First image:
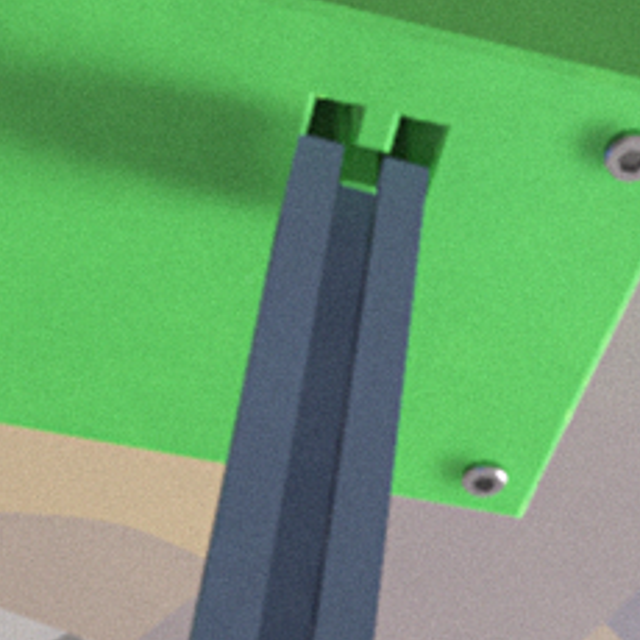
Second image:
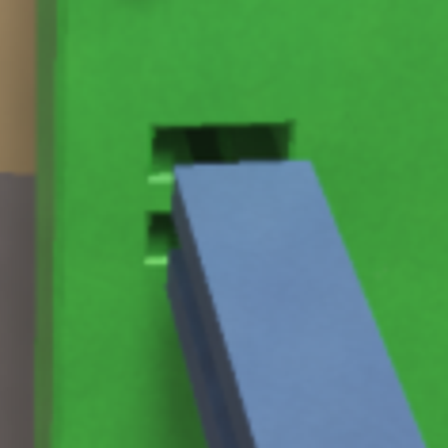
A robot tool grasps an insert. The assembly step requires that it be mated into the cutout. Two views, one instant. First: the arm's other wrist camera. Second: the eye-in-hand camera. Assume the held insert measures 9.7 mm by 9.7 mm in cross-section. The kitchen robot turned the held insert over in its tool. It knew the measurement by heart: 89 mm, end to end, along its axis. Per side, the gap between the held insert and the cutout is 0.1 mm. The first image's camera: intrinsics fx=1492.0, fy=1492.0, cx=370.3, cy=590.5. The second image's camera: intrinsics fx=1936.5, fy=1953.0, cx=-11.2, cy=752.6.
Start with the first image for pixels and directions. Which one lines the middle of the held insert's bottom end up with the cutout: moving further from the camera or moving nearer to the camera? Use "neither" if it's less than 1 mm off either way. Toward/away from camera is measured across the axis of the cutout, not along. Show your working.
The first image: leading end at [348, 203], cutout at [364, 168]
The second image: leading end at [236, 226], cutout at [218, 194]
Let g be the gap along the axis, d the offset away from the first image's camera, and s the offset to the right in the first image
s ≈ -1.1 mm
In the first image it looks 2.5 mm out along the axis: 0.57 g + 0.82 d + 0.01 s = 2.5
In the second image it looks 0.6 mm across the axis (right is positive): 0.99 d + 0.11 s = 0.6
Solving: g = 3.4 mm, d = 0.7 mm
So: neither
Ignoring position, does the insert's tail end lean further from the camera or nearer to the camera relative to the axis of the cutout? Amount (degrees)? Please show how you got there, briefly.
If it were straight, the insert would be seen about 36° from end-on
It's seen about 38° from end-on
Its tail end leans 38 - 36 = 2° further from the camera, so its leading end points nearer to the camera
So: Further, 2 deg
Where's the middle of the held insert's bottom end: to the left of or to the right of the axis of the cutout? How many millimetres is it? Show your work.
Leading end at [348, 203], cutout at [364, 168]
Gap along the axis ≈ 3.5 mm
Pushed straight in, it lands at [349, 176]
Its miss has a component of 14.3 px to the left
Scale that way ≈ 13.17 px/mm
Offset = 14.3 / 13.17 = 1.1 mm
So: Left, 1.1 mm
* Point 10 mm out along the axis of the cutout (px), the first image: [362, 252]
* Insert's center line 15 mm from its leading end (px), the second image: [273, 339]
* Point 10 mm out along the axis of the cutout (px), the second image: [236, 254]
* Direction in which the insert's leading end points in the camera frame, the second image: [-0.07, -0.69, 0.72]
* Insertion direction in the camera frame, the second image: [-0.03, -0.63, 0.77]
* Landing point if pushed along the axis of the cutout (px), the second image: [230, 206]
